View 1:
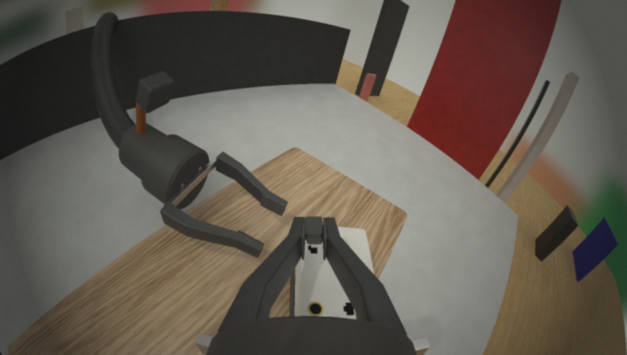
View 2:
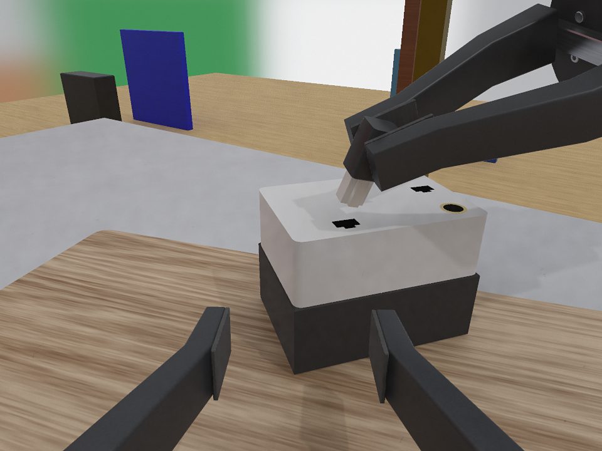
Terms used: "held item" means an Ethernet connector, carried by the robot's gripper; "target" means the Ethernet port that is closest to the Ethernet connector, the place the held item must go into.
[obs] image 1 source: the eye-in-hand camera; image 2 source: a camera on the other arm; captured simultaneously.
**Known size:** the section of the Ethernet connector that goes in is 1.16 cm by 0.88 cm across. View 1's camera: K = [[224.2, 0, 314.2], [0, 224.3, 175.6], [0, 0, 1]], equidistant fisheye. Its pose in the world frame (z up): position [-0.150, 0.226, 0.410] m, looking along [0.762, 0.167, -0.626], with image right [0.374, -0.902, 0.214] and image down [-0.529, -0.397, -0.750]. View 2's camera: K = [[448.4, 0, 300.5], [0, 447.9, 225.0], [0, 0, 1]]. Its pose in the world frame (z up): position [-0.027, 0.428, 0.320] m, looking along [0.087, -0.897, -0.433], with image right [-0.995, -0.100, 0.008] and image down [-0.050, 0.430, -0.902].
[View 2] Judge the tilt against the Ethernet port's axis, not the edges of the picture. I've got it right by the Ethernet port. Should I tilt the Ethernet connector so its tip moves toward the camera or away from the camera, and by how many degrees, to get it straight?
Tip toward the camera, 7°

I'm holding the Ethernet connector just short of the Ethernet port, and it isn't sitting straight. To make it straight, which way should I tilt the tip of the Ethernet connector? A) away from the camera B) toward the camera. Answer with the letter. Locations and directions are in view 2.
B

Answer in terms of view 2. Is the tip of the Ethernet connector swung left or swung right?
It's swung left.

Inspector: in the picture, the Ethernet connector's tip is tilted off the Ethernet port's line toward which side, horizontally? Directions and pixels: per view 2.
Left
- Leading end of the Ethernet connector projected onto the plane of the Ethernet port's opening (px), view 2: (347, 224)
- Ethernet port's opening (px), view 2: (345, 223)
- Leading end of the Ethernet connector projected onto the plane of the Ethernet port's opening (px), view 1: (312, 248)
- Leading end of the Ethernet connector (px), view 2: (348, 200)

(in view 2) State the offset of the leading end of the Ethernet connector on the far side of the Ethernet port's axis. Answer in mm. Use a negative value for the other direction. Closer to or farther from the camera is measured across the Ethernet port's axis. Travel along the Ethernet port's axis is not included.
-1.4
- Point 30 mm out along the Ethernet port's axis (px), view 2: (349, 162)
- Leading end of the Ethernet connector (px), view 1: (315, 241)
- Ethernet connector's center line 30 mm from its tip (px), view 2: (375, 143)
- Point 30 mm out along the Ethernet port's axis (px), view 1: (321, 230)
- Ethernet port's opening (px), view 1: (313, 248)
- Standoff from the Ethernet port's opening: 12.3 mm
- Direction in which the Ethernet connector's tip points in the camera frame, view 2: [-0.32, 0.78, 0.54]
